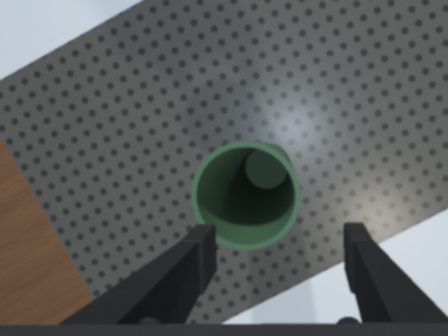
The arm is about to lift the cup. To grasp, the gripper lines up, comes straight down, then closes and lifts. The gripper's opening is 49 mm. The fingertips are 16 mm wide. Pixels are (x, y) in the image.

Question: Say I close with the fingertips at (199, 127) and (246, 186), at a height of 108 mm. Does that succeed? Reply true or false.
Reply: true
